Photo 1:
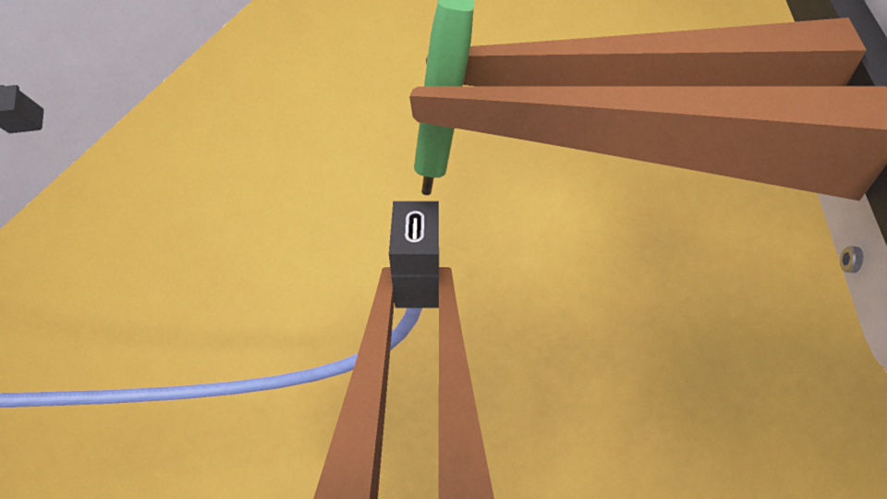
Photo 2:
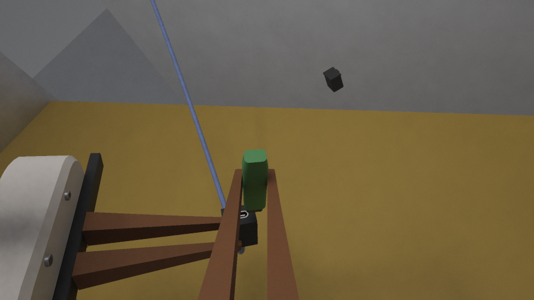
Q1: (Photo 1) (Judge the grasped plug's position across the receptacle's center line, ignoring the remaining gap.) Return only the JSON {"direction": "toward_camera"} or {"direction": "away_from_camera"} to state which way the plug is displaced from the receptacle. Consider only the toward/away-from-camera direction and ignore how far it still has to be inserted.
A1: {"direction": "away_from_camera"}
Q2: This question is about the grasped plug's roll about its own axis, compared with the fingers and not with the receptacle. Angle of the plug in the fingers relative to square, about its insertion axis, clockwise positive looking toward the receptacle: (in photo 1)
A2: -8°
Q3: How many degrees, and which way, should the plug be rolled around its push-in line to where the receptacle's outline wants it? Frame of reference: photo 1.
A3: 5° counterclockwise.
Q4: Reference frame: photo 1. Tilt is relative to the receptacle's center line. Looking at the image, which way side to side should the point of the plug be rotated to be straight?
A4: Right
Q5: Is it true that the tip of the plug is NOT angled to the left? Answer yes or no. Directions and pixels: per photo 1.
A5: no
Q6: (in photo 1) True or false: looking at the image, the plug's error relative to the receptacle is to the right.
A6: True
